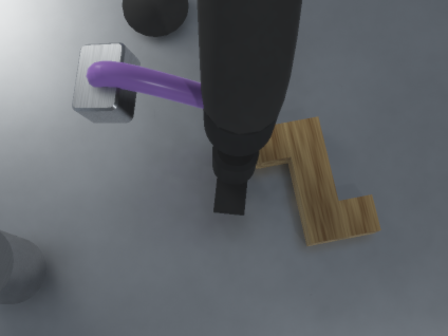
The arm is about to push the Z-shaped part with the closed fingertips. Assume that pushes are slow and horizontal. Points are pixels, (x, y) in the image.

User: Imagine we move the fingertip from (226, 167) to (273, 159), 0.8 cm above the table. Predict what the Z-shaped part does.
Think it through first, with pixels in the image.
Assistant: In the image, it goes mostly right.
The center of mass is at (312, 181).
The push's line passes above the center of mass.
Pushing right, above the center of mass, turns it clockwise.
Answer: It slides, and turns clockwise by about 10° (seen from above).
